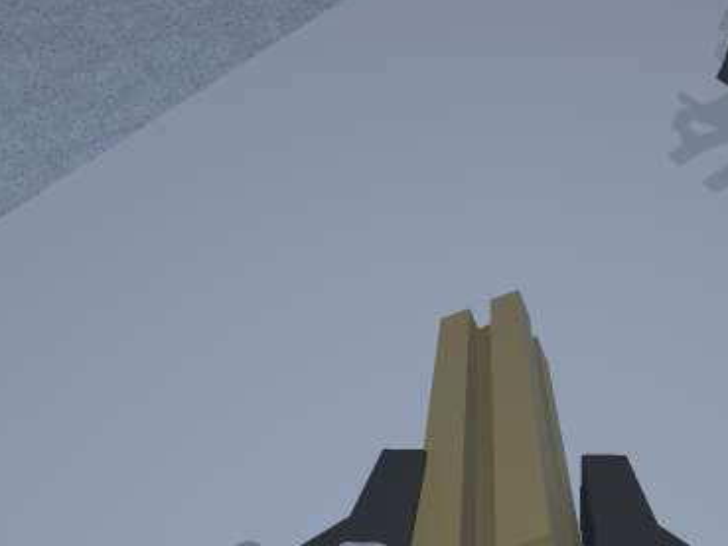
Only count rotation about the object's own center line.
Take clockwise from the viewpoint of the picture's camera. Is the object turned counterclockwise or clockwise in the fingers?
Counterclockwise
